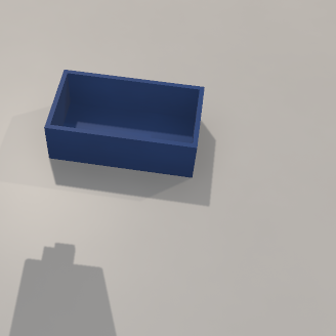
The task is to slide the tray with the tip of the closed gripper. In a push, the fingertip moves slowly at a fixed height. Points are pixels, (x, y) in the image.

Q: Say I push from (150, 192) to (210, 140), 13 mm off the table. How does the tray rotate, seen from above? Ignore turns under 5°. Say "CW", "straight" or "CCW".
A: CCW
